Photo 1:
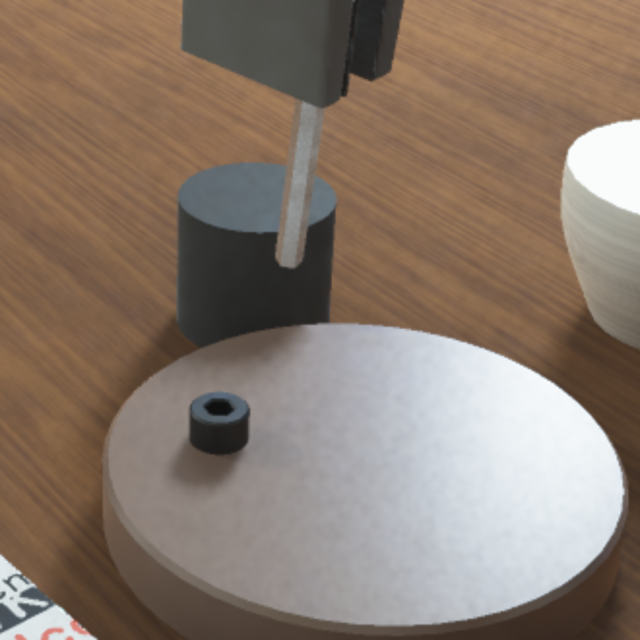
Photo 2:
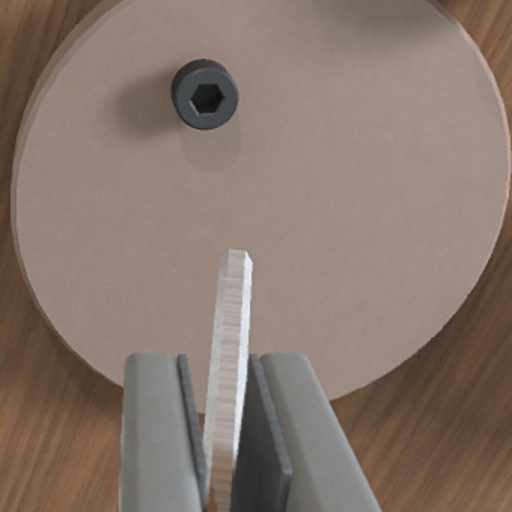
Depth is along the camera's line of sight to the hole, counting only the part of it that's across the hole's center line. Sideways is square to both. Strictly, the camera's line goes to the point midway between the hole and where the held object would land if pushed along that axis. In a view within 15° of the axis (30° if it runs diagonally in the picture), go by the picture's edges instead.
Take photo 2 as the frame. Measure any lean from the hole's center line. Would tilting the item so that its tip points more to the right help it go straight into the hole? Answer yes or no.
no

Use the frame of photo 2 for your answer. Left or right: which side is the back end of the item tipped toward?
Left

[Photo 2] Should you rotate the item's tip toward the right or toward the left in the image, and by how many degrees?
Toward the left, 16°

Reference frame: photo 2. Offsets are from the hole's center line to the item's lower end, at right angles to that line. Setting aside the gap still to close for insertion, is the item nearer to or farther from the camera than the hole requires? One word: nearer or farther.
farther

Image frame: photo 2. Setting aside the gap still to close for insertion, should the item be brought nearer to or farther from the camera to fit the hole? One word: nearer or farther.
nearer

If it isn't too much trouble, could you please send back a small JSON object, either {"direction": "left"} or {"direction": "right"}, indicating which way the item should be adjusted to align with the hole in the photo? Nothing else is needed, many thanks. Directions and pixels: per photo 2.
{"direction": "right"}

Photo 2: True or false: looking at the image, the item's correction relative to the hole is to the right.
True

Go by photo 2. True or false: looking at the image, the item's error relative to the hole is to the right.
False

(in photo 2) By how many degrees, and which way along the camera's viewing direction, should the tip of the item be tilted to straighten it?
6° away from the camera
